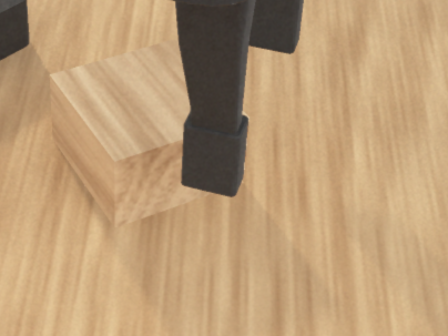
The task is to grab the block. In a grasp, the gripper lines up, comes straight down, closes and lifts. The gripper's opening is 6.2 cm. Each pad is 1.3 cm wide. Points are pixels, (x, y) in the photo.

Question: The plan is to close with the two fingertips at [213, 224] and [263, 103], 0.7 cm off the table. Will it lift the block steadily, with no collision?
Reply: No
